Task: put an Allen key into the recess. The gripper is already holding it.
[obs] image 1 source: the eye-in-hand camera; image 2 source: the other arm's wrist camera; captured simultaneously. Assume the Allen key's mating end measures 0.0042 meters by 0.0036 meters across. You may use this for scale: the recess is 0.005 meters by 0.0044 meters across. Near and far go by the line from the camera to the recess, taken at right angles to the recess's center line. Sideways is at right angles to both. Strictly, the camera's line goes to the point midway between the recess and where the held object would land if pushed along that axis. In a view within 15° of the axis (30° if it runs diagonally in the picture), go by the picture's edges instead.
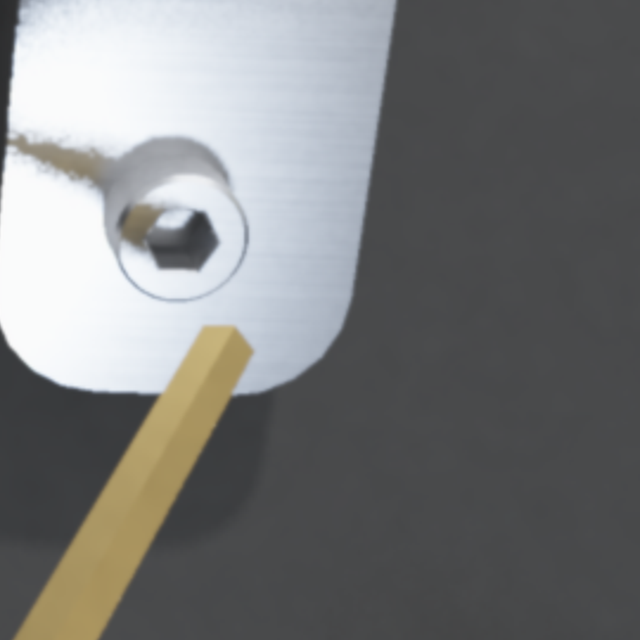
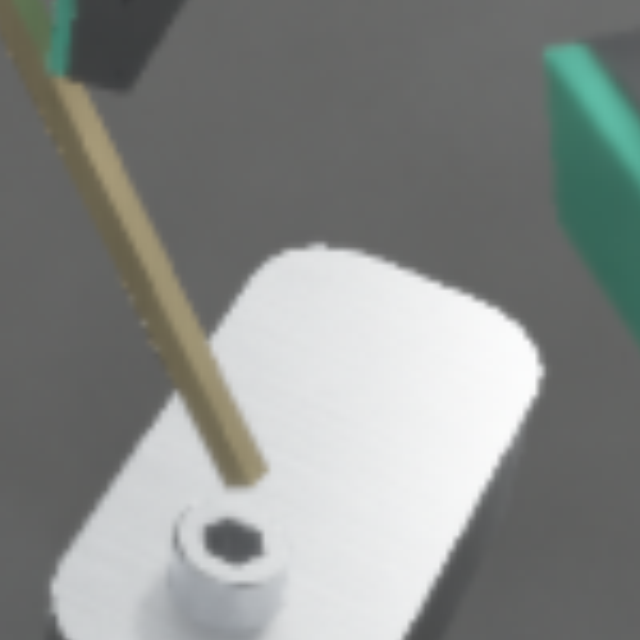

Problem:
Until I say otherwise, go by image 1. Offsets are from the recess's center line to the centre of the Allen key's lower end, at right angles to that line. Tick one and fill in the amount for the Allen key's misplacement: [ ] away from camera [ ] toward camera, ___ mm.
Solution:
Away from camera, 3 mm
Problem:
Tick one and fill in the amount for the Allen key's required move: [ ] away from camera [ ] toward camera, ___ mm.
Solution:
Toward camera, 3 mm
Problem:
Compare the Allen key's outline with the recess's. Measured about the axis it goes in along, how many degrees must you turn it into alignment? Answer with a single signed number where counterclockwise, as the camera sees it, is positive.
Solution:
-13 degrees
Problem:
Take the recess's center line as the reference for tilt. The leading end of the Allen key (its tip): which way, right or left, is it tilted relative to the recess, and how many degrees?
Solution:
Right, 26°
